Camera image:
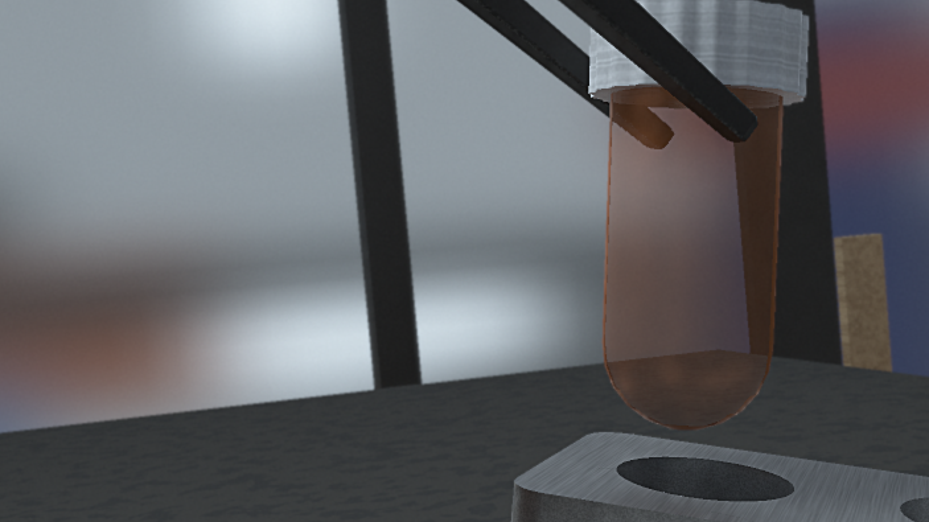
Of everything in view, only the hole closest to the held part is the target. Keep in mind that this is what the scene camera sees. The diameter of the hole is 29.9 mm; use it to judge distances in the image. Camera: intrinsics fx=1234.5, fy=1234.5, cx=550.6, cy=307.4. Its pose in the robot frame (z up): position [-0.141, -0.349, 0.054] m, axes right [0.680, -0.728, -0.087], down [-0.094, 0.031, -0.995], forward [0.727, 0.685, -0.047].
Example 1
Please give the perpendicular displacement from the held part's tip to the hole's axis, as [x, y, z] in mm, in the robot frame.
[1.6, -4.0, -0.8]
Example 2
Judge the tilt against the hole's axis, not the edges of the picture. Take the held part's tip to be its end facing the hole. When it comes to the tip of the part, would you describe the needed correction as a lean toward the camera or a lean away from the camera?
Away
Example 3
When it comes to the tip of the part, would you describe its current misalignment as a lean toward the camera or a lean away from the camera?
Toward
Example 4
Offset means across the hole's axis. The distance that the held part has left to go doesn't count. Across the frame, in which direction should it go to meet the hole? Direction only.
right
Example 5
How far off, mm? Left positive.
4.3 mm
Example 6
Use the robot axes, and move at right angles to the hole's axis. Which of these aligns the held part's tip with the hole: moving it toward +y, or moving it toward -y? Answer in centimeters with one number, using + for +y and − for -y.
-0.40
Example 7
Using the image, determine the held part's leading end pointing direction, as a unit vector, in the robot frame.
[-0.08, 0.09, -0.99]
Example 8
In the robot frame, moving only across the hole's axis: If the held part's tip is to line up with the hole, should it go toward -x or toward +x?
+x
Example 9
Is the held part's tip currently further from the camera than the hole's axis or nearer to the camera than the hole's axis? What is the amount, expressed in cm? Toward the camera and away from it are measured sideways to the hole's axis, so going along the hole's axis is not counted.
Further, 0.10 cm
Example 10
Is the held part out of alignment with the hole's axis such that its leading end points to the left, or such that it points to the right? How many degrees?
Right, 3°
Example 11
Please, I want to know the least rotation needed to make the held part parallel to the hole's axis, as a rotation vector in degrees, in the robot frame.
[4, 0, 0]
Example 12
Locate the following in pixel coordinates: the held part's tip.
(683, 427)
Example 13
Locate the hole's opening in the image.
(704, 477)
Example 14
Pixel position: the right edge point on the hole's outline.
(794, 487)
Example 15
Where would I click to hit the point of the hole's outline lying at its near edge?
(703, 499)
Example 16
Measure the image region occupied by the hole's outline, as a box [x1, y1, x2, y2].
[617, 456, 794, 501]
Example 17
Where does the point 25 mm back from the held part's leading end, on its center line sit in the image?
(689, 280)
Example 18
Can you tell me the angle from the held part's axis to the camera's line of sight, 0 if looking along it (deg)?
82°
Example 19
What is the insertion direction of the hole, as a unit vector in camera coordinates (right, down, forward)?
[-0.08, 0.99, 0.10]
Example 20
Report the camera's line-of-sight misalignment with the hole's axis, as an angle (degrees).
77°
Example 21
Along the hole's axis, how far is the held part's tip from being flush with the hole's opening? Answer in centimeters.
0.79 cm
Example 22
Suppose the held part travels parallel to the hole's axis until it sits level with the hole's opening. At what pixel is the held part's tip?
(679, 473)
